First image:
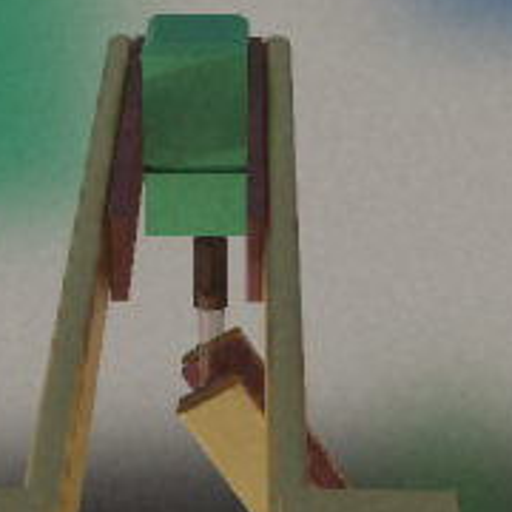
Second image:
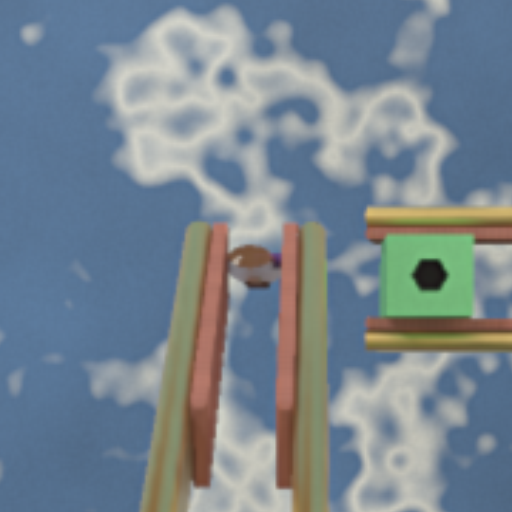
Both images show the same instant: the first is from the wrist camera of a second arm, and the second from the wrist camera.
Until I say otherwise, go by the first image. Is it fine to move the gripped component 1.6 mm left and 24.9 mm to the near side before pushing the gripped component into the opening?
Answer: Yes. It's already straight, so go ahead.
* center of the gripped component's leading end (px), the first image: (210, 239)
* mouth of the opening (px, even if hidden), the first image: (198, 212)
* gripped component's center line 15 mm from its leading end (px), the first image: (210, 332)
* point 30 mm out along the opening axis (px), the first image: (200, 420)
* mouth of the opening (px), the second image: (429, 275)
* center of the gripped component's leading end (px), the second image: (258, 272)
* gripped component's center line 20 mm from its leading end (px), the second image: (253, 262)
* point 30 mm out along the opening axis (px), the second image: (447, 261)
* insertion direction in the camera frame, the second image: [0.00, 0.03, 1.00]
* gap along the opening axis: 16.1 mm
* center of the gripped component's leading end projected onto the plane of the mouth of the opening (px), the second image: (262, 278)
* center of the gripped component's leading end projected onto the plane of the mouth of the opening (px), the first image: (209, 135)

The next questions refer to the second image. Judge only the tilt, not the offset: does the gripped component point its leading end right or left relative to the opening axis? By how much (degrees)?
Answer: 0°

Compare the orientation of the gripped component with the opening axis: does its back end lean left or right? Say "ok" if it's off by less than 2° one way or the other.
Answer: ok
